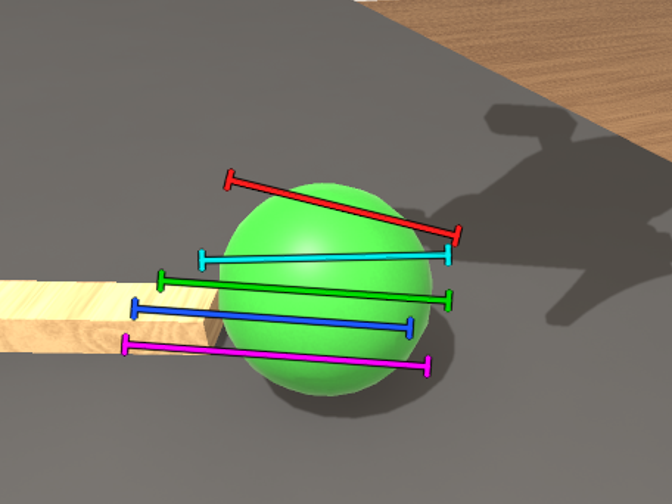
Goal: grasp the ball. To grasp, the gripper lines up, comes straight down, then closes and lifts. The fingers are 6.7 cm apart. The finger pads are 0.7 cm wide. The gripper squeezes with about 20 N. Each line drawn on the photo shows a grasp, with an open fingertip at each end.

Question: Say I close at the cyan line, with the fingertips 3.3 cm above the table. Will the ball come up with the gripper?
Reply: Yes.
